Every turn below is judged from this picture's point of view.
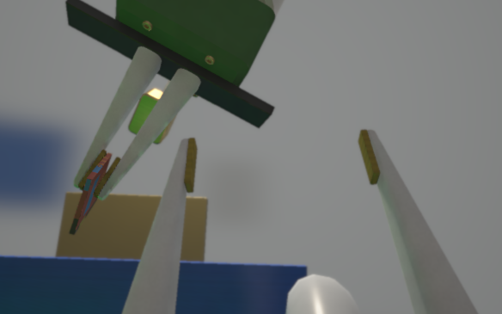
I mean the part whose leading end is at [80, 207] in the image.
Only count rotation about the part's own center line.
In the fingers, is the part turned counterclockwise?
Yes
